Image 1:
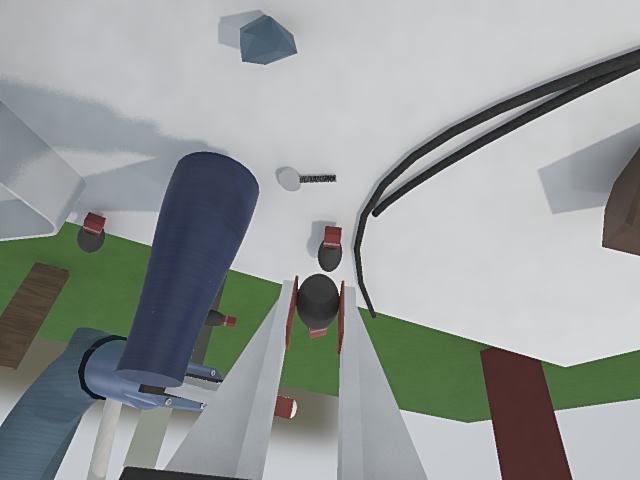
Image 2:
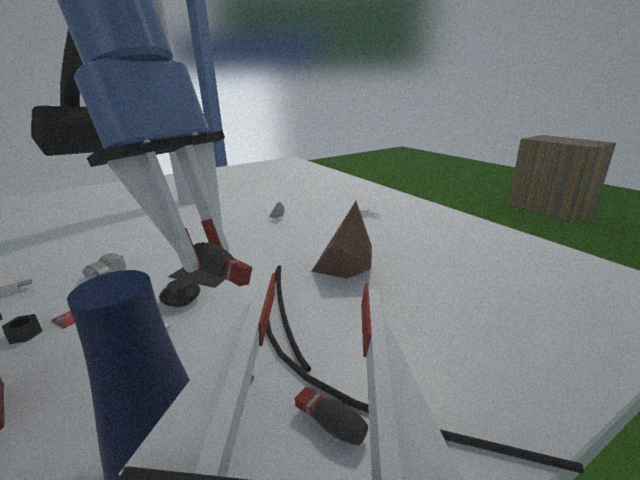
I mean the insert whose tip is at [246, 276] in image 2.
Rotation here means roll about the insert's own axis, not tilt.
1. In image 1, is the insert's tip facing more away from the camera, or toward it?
Away
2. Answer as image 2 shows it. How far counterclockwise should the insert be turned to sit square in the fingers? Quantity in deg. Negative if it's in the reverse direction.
+19
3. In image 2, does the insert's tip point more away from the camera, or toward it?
Toward
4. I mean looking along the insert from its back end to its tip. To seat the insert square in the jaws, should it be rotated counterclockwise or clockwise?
Clockwise
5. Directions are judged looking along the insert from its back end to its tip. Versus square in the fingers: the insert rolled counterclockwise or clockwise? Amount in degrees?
Counterclockwise, 19°
